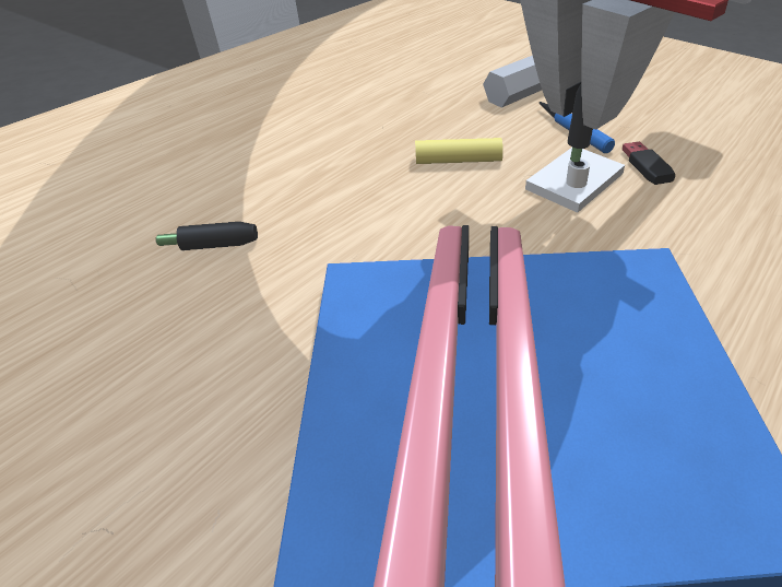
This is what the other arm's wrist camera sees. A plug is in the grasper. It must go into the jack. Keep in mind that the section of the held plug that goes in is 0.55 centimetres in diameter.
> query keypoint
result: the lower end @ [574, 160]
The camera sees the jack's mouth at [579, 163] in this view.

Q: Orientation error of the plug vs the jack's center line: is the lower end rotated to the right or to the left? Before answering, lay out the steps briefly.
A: Lower end at [574, 160]
20 mm back along its center line: [581, 127]
If it were straight, that would be at [580, 127]
The difference has a component of 1.5 px to the right
At about 1.94 px/mm, that's 1.5 / 1.94 = 0.8 mm
Its top leans asin(0.8 / 20) = 2° that way, so its lower end points to the left
Answer: left
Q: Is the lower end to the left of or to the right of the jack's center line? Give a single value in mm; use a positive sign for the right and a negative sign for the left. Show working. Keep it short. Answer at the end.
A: Lower end at [574, 160], jack at [579, 163]
Gap along the axis ≈ 0.2 mm
Pushed straight in, it lands at [574, 160]
Its miss has a component of 5.0 px to the left
Scale that way ≈ 1.86 px/mm
Offset = 5.0 / 1.86 = 2.7 mm
Answer: -2.7
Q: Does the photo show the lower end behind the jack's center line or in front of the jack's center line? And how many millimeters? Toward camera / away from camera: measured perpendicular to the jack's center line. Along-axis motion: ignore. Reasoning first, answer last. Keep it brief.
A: Lower end at [574, 160], jack at [579, 163]
Gap along the axis ≈ 0.2 mm
Pushed straight in, it lands at [574, 160]
Its miss has a component of 2.4 px away from the viewer
Scale that way ≈ 0.95 px/mm
Offset = 2.4 / 0.95 = 2.5 mm
Answer: 2.5 mm behind
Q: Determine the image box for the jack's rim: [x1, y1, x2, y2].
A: [573, 160, 585, 166]
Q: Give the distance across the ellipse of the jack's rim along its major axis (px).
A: 11
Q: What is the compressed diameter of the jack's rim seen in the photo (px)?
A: 6
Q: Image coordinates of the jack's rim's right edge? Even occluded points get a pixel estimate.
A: [585, 164]
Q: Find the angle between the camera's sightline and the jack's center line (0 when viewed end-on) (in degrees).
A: 59
